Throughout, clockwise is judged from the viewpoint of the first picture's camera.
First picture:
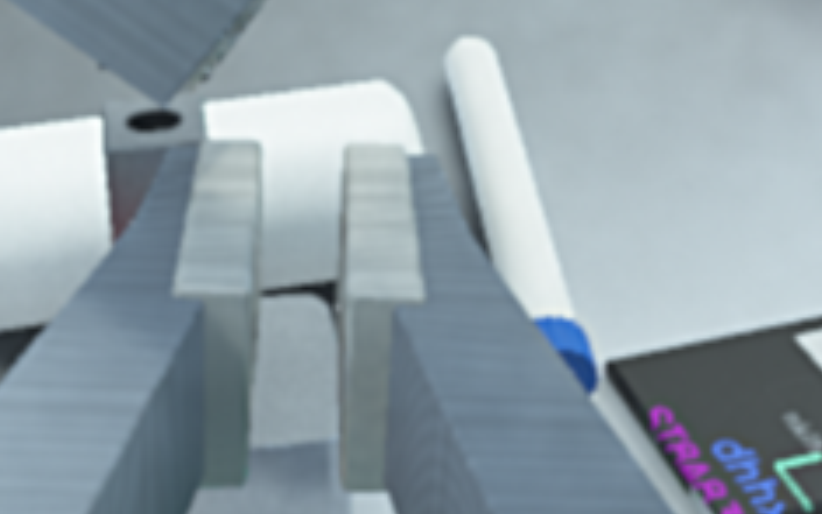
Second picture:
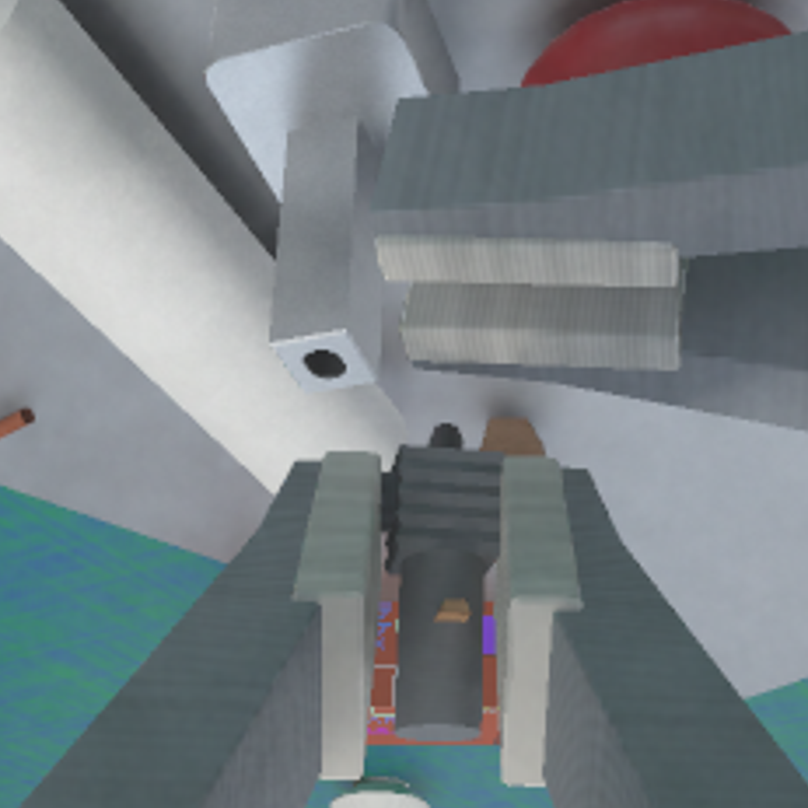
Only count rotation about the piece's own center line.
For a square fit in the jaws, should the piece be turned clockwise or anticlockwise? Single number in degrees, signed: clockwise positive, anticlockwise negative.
-8
